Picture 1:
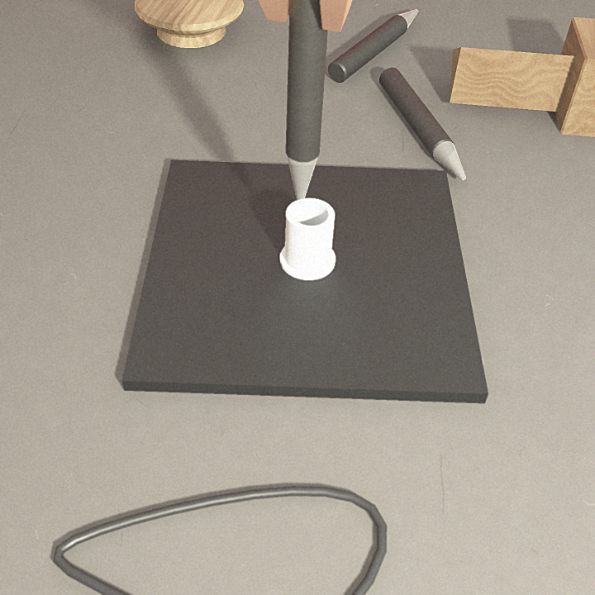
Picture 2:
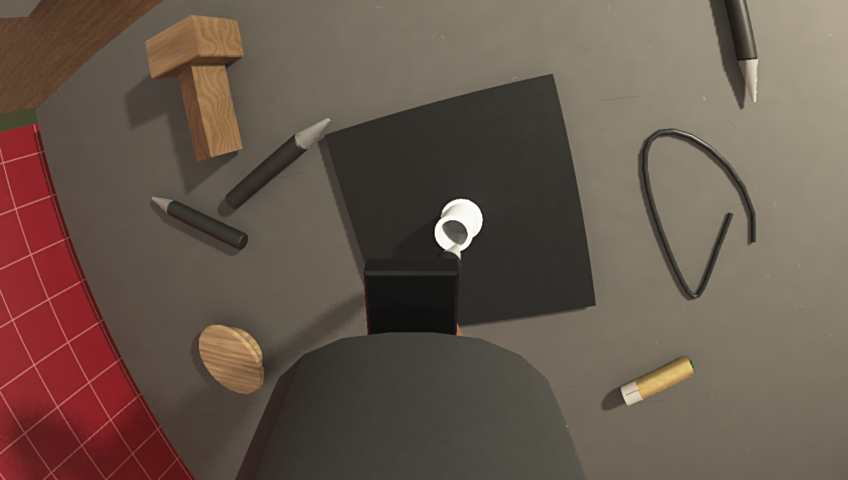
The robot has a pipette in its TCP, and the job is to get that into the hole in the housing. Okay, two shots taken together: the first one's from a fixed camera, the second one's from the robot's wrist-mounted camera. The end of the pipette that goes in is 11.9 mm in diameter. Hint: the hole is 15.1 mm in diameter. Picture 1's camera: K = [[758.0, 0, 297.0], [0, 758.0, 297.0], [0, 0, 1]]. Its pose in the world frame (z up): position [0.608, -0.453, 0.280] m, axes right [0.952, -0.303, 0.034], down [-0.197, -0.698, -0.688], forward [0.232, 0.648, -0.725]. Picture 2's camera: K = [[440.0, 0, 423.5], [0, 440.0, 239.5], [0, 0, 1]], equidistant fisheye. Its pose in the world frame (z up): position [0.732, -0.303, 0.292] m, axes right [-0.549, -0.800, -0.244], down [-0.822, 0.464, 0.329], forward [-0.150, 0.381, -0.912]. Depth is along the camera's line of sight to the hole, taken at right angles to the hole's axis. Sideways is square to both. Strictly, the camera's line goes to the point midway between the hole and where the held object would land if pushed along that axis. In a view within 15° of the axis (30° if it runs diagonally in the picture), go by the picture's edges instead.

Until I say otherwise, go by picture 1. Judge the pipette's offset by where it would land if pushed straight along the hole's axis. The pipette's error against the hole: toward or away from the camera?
Toward
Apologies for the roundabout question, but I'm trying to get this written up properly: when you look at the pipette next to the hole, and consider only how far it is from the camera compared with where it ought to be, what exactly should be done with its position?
Move it farther from the camera
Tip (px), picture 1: (300, 202)
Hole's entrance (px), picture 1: (310, 213)
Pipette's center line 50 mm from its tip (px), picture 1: (305, 90)
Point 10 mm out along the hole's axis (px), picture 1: (311, 194)
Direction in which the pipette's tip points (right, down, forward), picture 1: [-0.03, 0.69, 0.72]
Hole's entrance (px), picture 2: (453, 233)
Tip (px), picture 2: (457, 245)
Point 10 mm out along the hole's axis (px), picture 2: (449, 240)
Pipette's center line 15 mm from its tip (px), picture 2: (451, 256)
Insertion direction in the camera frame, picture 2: [0.24, -0.33, 0.91]
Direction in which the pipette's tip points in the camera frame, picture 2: [0.24, -0.33, 0.91]
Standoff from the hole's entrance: 7.7 mm
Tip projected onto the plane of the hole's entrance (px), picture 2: (459, 240)
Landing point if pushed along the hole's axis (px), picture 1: (299, 217)
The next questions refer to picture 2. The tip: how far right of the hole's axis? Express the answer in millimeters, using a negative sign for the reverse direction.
4.7
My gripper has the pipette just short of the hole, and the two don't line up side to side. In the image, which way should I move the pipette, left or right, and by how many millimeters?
Left, 4.7 mm
